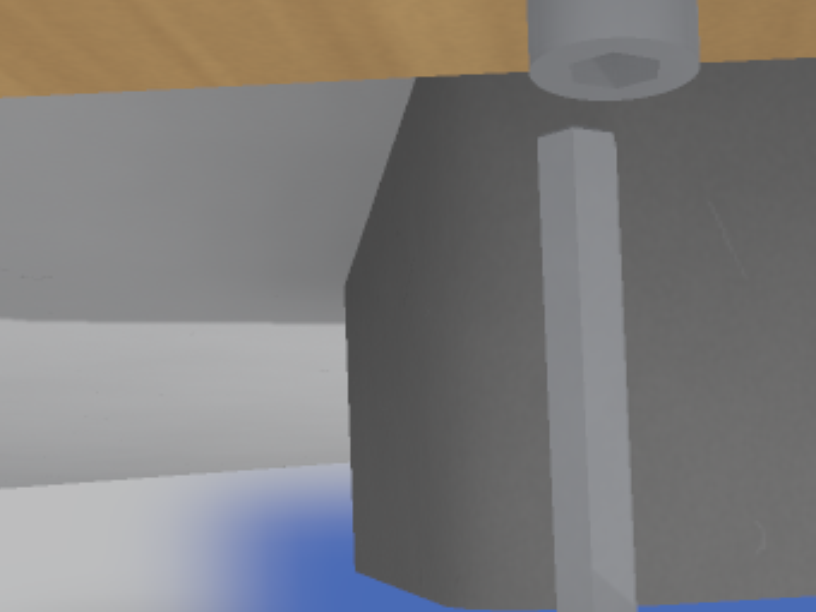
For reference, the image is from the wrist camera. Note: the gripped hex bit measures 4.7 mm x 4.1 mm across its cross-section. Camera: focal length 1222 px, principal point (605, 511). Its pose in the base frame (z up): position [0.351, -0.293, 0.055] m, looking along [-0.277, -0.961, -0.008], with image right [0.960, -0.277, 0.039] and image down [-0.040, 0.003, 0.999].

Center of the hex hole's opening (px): (614, 71)
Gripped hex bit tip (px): (577, 138)
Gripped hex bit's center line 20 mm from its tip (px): (593, 505)
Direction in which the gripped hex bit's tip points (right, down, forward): [-0.04, -1.00, 0.05]
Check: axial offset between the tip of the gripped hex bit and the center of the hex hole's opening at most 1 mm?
No
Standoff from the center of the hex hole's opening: 4.1 mm
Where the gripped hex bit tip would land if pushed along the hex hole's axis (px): (574, 63)
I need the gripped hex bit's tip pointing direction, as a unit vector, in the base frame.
[-0.02, -0.04, -1.00]
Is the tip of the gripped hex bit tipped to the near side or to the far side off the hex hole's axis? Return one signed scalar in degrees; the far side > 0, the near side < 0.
2.5
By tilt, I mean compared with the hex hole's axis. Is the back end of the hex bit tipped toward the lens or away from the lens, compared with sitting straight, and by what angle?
Toward the lens, 2.5°
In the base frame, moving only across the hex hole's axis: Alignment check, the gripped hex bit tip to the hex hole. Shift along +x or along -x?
+x
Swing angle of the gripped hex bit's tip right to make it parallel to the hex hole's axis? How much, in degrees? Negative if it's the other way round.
0.3
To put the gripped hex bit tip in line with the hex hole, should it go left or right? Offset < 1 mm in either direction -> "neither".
Right
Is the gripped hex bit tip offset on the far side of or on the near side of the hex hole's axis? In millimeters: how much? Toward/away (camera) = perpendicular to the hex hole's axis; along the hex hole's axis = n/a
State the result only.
Near side, 1.4 mm
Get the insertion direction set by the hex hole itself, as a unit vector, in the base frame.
[0.00, 0.00, -1.00]
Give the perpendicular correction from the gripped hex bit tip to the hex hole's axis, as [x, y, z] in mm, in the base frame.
[1.7, -1.9, 0.0]
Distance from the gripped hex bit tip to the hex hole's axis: 2.6 mm
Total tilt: 2.5°
